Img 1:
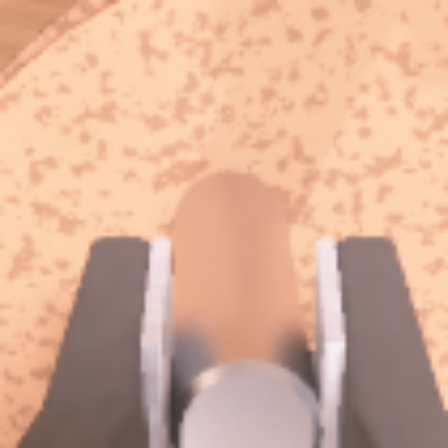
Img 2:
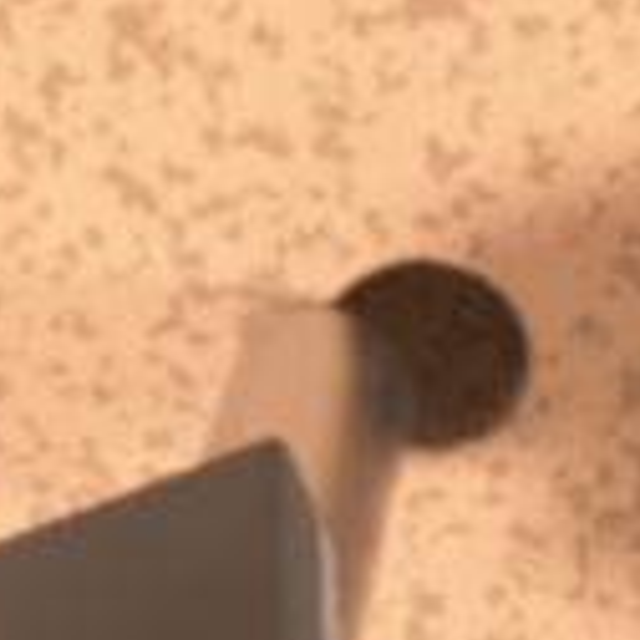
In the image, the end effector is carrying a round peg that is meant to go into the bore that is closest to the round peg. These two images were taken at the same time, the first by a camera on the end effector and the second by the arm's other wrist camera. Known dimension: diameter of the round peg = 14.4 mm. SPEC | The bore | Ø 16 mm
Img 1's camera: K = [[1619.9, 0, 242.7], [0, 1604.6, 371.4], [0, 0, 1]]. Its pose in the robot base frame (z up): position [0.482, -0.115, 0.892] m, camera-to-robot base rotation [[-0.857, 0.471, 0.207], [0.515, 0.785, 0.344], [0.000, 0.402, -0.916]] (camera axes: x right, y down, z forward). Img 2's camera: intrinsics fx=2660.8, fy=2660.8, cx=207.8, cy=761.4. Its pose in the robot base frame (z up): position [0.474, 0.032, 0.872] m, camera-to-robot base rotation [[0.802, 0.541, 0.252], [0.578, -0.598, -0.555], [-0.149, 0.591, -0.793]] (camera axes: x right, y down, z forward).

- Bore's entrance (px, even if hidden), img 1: [227, 277]
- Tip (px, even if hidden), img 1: [229, 222]
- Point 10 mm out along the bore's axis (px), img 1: [227, 305]
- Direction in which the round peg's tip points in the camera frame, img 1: [-0.03, -0.40, 0.92]
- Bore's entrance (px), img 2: [422, 359]
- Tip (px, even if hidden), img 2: [322, 390]
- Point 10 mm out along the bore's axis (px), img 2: [410, 423]
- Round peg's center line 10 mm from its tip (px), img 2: [305, 451]
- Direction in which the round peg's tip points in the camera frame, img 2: [0.17, -0.57, 0.81]
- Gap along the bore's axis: 1 mm
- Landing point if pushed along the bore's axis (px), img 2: [323, 385]
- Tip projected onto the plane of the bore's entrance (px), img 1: [229, 220]
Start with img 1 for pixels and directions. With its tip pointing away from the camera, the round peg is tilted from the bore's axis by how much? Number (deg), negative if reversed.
0
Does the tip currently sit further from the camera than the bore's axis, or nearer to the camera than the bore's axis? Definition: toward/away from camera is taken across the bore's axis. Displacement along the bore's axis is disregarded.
Nearer
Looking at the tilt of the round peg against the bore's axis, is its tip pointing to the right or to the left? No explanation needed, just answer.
Left
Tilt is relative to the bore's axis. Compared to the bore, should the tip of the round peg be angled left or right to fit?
Right.
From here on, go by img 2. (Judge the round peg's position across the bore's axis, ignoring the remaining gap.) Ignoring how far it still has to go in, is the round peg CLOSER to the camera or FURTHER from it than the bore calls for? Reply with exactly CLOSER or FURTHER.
FURTHER
